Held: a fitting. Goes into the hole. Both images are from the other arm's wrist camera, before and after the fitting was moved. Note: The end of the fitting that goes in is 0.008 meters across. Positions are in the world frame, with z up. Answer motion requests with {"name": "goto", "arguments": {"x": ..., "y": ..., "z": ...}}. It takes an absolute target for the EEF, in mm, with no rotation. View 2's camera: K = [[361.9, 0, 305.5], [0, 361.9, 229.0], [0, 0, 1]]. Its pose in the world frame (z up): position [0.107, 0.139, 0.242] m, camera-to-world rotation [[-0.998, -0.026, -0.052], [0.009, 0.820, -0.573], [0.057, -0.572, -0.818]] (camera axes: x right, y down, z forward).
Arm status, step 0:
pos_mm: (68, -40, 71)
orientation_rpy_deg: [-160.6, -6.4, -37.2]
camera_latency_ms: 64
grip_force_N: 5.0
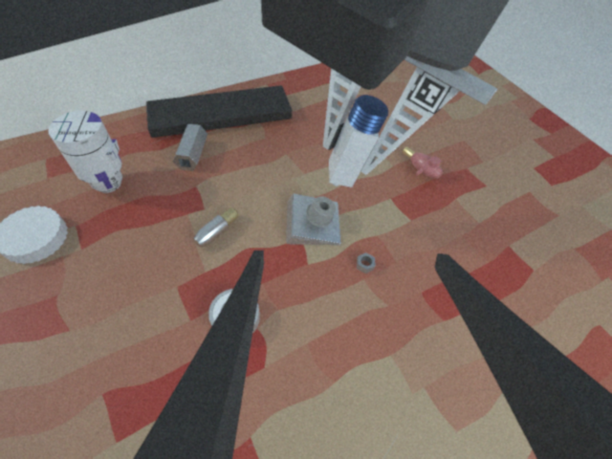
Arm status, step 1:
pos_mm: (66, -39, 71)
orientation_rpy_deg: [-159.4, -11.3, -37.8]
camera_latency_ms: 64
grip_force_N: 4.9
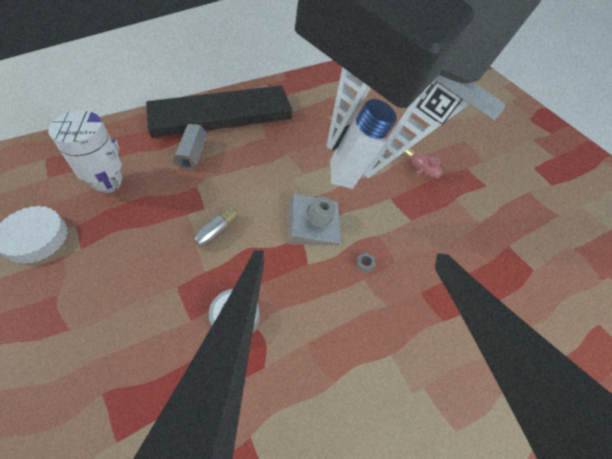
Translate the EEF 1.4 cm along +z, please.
{"name": "goto", "arguments": {"x": 66, "y": -39, "z": 85}}
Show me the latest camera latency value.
64 ms
